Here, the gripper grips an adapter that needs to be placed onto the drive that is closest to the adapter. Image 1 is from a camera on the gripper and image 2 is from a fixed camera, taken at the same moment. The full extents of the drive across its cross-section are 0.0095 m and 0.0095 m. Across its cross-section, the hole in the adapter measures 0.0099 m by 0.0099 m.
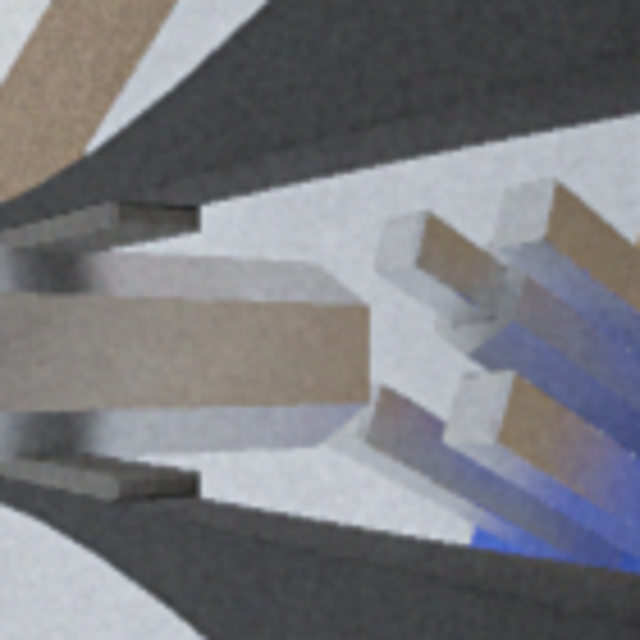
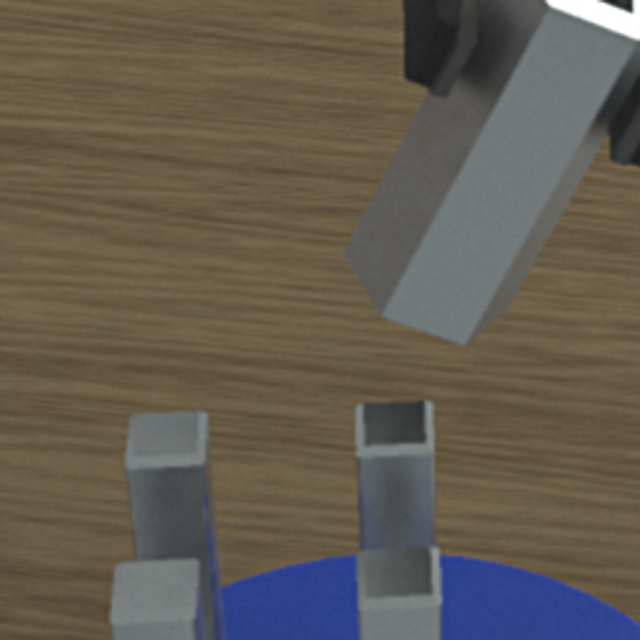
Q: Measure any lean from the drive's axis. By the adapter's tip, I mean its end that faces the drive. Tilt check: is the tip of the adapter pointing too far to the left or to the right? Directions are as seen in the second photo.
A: left
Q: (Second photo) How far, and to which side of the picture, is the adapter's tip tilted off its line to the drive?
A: 24° to the left
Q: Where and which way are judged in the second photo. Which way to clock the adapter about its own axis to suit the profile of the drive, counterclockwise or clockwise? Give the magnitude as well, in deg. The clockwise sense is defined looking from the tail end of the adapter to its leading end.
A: 4 deg counterclockwise
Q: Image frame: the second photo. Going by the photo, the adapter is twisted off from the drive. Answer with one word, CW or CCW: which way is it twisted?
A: CW
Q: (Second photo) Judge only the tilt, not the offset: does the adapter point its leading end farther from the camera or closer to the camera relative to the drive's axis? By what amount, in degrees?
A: 0 deg
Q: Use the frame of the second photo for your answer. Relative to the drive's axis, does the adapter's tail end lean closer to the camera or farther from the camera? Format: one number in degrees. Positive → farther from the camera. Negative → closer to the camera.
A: 0
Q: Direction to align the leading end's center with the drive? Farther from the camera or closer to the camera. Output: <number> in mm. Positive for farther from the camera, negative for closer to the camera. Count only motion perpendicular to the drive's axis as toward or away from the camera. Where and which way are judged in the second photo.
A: +1.9
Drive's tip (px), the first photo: (473, 403)
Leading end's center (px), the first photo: (319, 355)
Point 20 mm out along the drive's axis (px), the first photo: (360, 334)
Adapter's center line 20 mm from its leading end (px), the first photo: (168, 354)
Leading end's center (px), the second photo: (424, 283)
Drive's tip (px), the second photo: (394, 423)
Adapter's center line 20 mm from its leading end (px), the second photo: (494, 156)
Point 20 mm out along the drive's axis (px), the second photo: (391, 297)
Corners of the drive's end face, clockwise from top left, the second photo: (362, 402), (426, 399), (428, 443), (362, 447)
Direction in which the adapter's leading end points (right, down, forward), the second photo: [-0.44, 0.78, 0.45]
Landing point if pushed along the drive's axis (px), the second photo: (427, 432)
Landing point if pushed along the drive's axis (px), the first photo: (454, 434)
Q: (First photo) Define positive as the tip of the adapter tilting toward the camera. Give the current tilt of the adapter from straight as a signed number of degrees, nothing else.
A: -10
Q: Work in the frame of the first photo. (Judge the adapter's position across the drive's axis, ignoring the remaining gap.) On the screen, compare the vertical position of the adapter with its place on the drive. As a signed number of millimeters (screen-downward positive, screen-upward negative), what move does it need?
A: -4.4 mm
